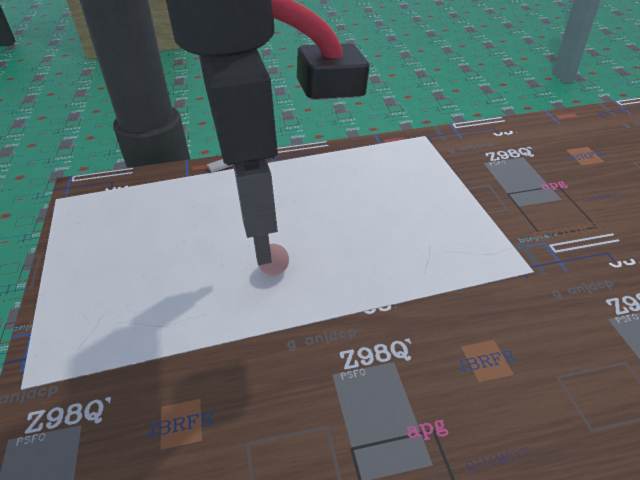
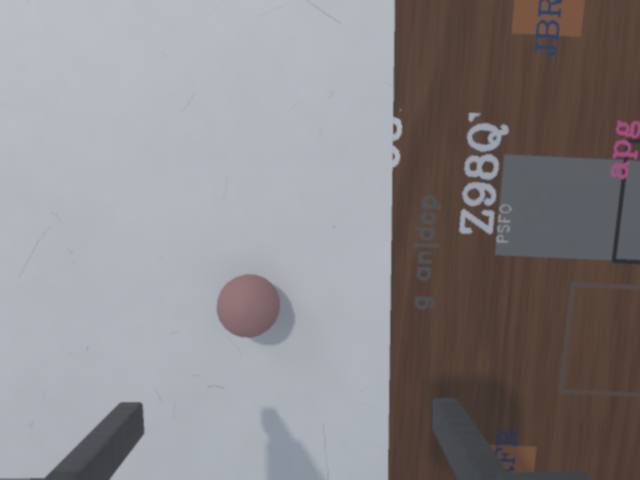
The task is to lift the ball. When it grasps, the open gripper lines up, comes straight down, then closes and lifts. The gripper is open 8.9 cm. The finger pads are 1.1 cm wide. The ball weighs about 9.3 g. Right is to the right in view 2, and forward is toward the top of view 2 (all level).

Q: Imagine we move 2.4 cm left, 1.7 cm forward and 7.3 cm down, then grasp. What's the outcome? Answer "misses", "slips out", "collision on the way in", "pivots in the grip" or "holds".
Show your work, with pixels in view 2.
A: Open fingertips: (162, 303) and (341, 301)
Their height above the table: 1.4 cm
Way in: clear.
The fingers overlap it by 1.6 cm from their tips.
Width at the pads: 3.0 cm
Once gripped, the pads press on it head-on.
Weight: about 9.3 g
Center of mass: (248, 305), 0.1 cm horizontally from the middle of where it's gripped
The pads can hold that.
Answer: holds
